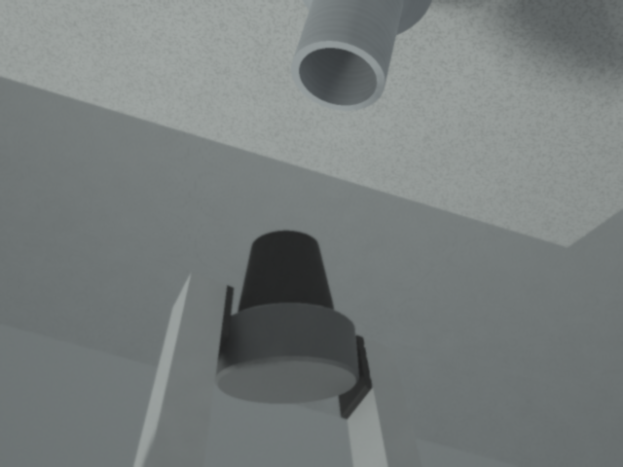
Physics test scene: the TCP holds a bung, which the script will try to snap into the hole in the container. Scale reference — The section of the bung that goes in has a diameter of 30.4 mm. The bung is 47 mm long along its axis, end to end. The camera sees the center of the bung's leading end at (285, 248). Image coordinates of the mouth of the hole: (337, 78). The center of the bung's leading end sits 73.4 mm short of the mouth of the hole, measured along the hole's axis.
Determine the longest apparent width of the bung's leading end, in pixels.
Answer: 68 px

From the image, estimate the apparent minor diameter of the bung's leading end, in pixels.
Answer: 34 px

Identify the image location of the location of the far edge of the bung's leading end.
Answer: (281, 264)

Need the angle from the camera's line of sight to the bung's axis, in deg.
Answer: 60 degrees

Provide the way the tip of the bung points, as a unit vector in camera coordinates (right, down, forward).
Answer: [-0.04, -0.85, 0.53]

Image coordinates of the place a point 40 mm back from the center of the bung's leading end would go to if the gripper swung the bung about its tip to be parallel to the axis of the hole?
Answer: (253, 362)

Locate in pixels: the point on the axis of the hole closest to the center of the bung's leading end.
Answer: (292, 243)

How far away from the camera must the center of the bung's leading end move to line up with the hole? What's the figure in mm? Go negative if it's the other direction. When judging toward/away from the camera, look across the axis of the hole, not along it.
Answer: -5.4

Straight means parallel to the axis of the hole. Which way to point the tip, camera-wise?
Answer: Toward the camera.

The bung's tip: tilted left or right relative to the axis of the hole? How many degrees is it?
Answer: Left, 14 degrees

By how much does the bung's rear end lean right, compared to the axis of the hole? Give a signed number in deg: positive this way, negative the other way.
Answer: 14

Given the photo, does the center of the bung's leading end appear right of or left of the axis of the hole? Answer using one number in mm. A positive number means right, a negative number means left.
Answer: -1.7

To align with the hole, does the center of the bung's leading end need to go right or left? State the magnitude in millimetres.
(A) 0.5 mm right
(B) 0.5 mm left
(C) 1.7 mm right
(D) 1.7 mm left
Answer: C
